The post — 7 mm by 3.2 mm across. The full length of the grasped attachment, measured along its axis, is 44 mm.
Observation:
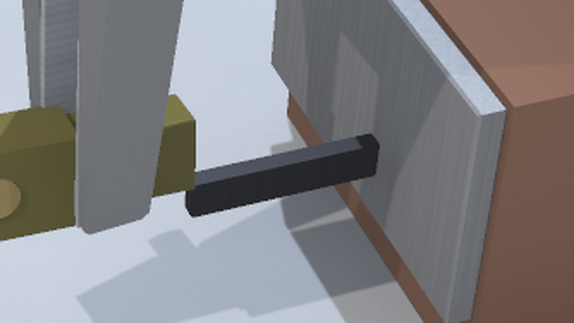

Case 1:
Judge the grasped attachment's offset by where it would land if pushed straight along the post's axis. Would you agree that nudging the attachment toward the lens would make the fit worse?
Yes

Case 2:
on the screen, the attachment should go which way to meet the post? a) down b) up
a
